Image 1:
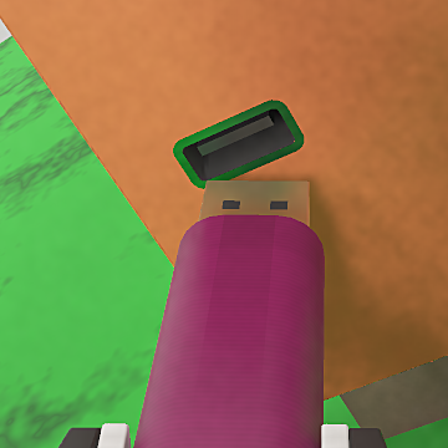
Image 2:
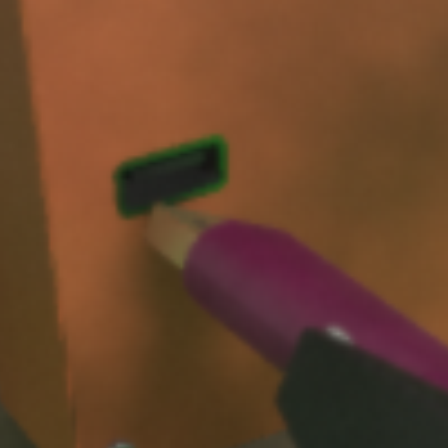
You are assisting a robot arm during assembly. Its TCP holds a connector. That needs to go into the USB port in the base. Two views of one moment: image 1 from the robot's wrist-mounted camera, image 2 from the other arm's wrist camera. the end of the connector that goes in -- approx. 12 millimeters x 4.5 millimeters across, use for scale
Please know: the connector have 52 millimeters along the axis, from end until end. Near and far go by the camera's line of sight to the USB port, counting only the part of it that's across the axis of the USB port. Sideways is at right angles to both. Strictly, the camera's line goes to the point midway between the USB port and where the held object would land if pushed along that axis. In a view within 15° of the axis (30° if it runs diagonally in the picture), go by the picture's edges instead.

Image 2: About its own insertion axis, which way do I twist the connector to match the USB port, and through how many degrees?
Counterclockwise, through 26 degrees.
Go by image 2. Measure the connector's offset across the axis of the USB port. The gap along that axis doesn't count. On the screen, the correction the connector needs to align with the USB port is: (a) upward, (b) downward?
(a) upward
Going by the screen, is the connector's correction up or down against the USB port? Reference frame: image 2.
The correction is up on the screen.
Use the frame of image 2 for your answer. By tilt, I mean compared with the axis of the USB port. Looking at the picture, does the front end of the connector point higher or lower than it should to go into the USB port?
lower
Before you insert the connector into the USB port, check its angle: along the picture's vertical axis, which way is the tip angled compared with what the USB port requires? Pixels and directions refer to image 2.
Down
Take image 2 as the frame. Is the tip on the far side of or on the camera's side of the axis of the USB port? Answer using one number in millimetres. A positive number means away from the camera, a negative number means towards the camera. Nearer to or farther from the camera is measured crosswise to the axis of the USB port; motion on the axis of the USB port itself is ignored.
4.0
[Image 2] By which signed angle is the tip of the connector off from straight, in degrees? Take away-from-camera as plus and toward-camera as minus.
+2°
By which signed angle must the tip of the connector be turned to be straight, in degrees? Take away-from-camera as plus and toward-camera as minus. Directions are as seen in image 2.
-2°
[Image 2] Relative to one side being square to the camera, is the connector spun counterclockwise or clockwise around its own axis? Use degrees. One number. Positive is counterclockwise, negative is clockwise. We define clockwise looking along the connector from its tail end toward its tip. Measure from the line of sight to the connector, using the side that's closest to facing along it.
22
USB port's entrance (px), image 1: (238, 145)
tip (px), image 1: (258, 196)
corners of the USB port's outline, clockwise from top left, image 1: (180, 149), (276, 106), (297, 141), (202, 182)
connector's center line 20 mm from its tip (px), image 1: (246, 298)
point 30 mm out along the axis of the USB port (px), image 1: (220, 308)
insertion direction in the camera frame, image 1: [0.01, -0.51, 0.86]
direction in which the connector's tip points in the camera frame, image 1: [0.03, -0.47, 0.88]
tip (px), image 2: (191, 228)
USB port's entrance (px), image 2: (171, 176)
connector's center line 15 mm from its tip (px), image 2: (253, 276)
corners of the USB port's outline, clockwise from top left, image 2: (120, 170), (218, 141), (221, 182), (124, 211)
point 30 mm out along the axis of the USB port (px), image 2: (299, 283)
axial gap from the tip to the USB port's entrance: 4.1 mm
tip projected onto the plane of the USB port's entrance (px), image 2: (176, 215)
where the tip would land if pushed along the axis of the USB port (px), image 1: (259, 177)
